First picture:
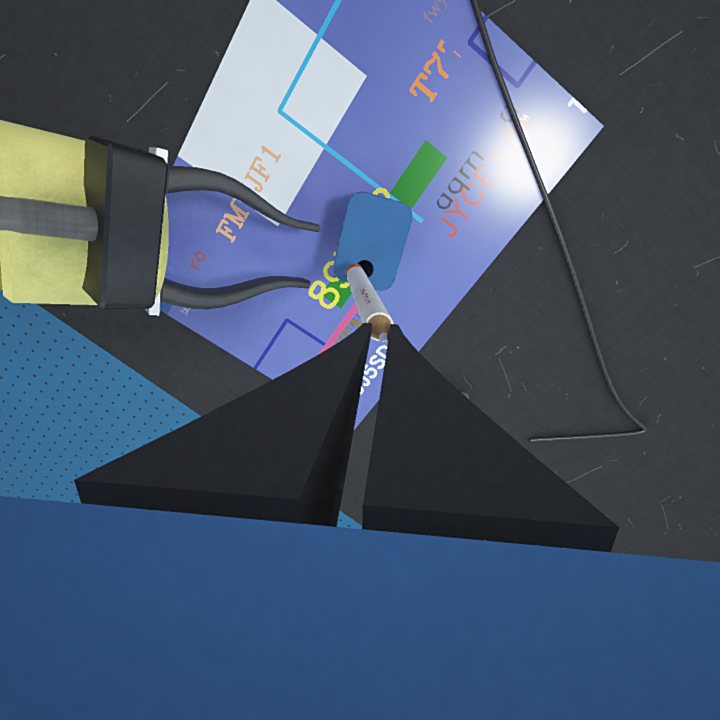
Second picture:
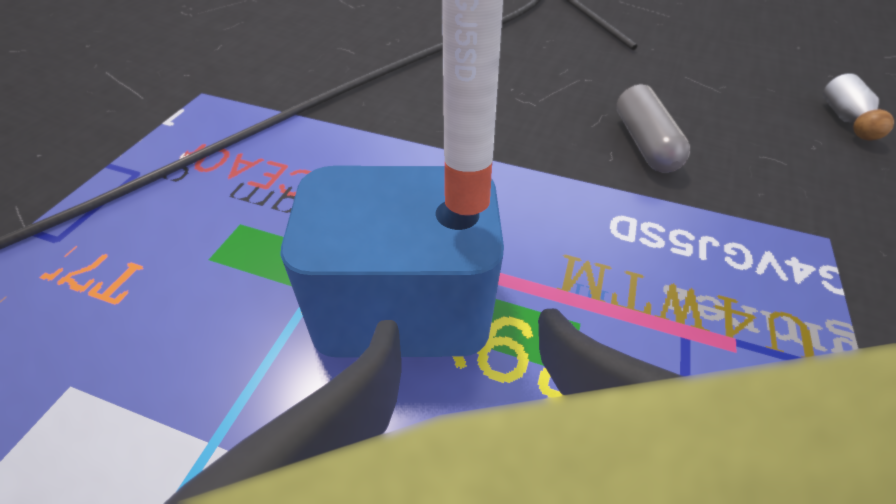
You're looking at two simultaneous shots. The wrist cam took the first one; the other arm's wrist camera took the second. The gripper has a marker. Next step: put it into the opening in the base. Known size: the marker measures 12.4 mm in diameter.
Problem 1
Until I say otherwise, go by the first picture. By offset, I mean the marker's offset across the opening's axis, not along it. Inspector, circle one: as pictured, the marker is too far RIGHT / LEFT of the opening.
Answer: Left

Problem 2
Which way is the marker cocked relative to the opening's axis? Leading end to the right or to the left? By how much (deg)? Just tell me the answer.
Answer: Left, 7°

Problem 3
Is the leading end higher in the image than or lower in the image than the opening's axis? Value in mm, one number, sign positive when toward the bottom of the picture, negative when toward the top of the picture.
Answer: 0.1
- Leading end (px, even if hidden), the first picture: x=354, y=271
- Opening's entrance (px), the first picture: x=364, y=269
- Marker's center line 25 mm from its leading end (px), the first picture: x=357, y=278
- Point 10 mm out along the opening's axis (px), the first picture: x=364, y=271
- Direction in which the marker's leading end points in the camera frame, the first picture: [-0.10, -0.38, 0.92]
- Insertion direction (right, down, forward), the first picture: [0.03, -0.38, 0.92]
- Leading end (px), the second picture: x=467, y=203
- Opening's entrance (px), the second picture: x=457, y=213
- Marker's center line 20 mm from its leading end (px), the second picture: x=468, y=139
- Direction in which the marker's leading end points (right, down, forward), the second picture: [0.01, 0.75, 0.67]
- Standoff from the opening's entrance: 10.8 mm
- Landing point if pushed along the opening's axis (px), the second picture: x=465, y=230
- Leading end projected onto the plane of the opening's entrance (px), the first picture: x=354, y=269

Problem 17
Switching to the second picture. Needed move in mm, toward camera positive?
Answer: -6.8 mm

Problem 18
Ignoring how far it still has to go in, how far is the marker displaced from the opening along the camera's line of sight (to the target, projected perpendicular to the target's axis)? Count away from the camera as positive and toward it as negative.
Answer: -6.8 mm
